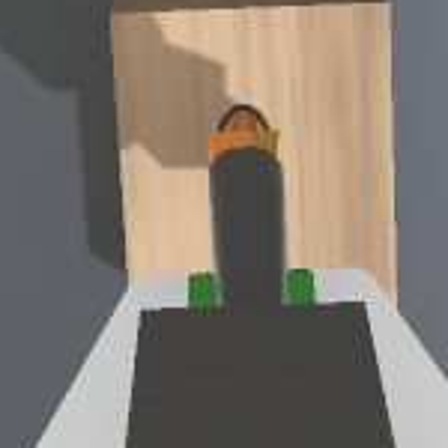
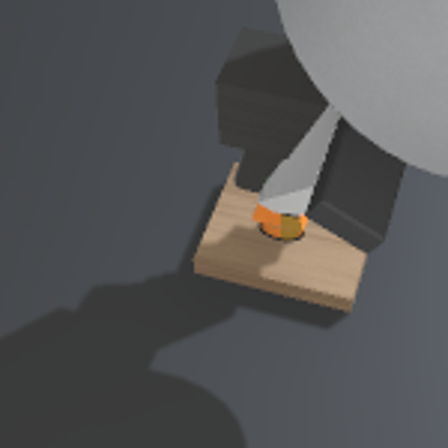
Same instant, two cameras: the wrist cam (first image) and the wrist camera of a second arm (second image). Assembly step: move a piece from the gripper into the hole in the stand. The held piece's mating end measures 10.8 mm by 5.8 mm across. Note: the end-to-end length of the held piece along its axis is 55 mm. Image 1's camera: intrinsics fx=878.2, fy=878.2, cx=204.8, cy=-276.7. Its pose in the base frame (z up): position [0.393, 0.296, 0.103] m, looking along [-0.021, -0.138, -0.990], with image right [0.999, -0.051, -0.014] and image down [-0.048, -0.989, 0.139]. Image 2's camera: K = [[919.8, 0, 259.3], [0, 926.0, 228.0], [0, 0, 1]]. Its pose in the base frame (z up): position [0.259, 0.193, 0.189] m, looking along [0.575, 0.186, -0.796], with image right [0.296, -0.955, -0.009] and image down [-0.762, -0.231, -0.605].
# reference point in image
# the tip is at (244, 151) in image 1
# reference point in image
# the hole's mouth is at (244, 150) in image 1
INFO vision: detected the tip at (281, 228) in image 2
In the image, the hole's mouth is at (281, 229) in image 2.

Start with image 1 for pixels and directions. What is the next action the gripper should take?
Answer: It's lined up and straight, so guide it straight in.

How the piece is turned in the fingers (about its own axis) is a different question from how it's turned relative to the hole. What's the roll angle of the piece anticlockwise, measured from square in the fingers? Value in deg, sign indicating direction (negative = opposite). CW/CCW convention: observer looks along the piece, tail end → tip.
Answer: 0
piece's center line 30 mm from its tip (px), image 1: (255, 367)
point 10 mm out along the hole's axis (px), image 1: (247, 207)
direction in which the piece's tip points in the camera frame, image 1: [0.01, -0.14, 0.99]
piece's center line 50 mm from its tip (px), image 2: (283, 81)
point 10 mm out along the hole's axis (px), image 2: (281, 204)
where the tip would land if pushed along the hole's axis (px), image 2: (281, 229)
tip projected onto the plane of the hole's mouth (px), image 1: (244, 150)
